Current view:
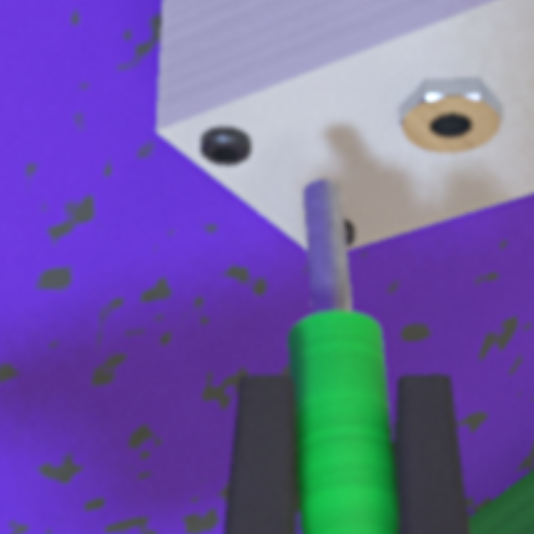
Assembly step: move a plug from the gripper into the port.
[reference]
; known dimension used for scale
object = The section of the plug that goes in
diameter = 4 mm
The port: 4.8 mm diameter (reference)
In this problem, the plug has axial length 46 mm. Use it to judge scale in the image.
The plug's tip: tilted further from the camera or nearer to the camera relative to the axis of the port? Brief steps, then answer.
Tip at [321, 186]
30 mm back along its center line: [343, 445]
If it were straight, that would be at [320, 458]
The difference has a component of 10.4 px nearer to the camera
At about 3.88 px/mm, that's 10.4 / 3.88 = 2.7 mm
Its back end leans asin(2.7 / 30) = 5° that way, so its tip points further from the camera
So: Further

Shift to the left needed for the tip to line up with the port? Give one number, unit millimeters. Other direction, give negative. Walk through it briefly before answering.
Tip at [321, 186], port at [451, 125]
Gap along the axis ≈ 9.5 mm
Pushed straight in, it lands at [321, 108]
Its miss has a component of 128.9 px to the left
Scale that way ≈ 9.43 px/mm
Offset = 128.9 / 9.43 = 13.7 mm
So: -13.7

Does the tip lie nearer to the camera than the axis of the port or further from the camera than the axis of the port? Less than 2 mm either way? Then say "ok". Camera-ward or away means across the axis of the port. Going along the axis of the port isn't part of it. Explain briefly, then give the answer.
Tip at [321, 186], port at [451, 125]
Gap along the axis ≈ 9.5 mm
Pushed straight in, it lands at [321, 108]
Its miss has a component of 19.7 px nearer to the camera
Scale that way ≈ 5.54 px/mm
Offset = 19.7 / 5.54 = 3.6 mm
So: Nearer
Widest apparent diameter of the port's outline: 45 px
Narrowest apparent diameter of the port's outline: 26 px
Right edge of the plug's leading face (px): [335, 185]
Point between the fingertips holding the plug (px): [345, 418]
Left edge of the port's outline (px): [428, 125]
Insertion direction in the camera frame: [0.00, -0.94, 0.33]
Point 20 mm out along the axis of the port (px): [455, 292]
